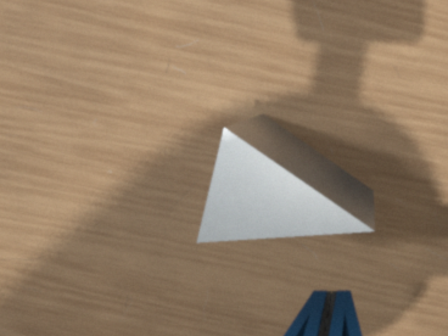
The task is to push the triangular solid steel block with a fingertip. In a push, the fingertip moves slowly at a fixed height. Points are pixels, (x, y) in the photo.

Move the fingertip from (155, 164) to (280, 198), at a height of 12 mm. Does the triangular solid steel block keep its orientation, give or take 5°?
No
